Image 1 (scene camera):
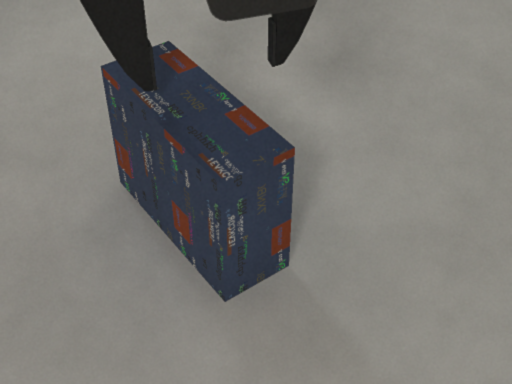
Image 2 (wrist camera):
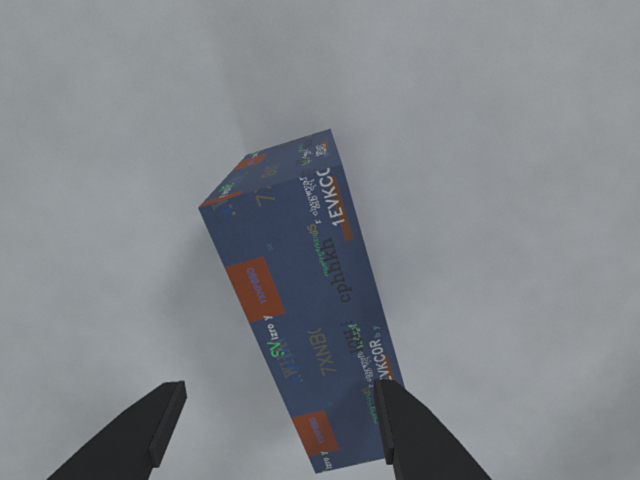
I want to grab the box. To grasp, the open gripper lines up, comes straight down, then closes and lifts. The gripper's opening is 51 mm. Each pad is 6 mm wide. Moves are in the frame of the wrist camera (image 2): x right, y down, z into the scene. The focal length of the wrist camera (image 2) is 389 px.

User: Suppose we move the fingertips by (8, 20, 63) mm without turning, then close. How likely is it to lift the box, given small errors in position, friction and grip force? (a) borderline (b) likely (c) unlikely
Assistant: c
